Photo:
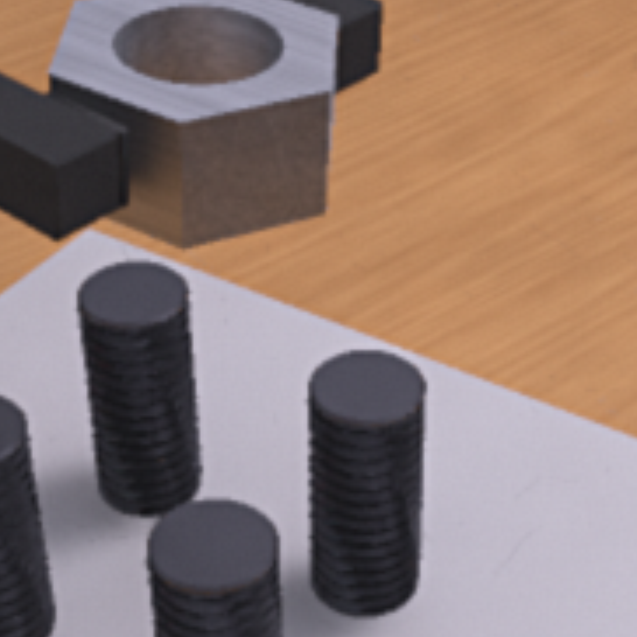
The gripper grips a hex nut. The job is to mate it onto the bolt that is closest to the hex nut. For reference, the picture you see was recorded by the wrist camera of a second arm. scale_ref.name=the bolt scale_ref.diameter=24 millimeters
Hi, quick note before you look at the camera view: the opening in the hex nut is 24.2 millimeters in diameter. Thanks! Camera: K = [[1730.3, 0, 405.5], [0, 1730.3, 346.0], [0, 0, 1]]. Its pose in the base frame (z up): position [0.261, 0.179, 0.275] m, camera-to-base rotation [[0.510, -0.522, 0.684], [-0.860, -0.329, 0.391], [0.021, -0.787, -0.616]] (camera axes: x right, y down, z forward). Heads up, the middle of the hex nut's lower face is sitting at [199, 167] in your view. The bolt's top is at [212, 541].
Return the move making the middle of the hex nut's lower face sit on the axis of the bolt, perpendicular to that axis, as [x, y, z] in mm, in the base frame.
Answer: [-1.7, 0.9, 0.0]
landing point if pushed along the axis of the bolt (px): [222, 537]
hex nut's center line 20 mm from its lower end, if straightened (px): [192, 47]
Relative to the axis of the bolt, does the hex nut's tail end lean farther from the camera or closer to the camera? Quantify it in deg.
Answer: farther, 1 degree
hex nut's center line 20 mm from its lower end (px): [198, 46]
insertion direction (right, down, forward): [-0.02, 0.79, 0.62]
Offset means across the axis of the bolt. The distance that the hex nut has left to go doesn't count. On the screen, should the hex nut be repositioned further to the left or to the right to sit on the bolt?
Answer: It should be repositioned further to the left.
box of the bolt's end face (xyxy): [150, 498, 274, 585]
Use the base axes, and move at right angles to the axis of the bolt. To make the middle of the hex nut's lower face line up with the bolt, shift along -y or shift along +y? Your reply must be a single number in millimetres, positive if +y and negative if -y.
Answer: +0.9
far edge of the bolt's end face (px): [210, 498]
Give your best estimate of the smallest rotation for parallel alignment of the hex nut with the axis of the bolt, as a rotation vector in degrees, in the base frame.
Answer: [-2, -2, 0]
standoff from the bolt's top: 76.1 mm
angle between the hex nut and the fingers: 90 degrees
